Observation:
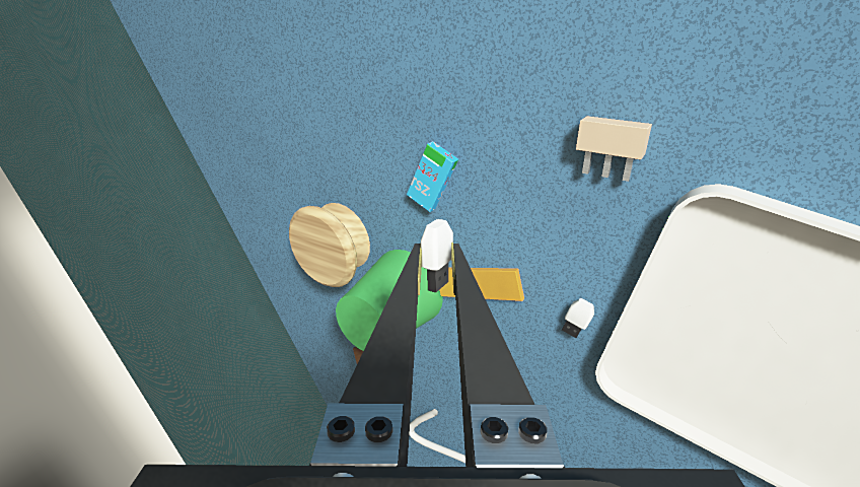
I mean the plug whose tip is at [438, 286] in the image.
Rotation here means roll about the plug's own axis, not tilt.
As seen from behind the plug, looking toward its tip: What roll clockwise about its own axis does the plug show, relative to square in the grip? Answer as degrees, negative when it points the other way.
30
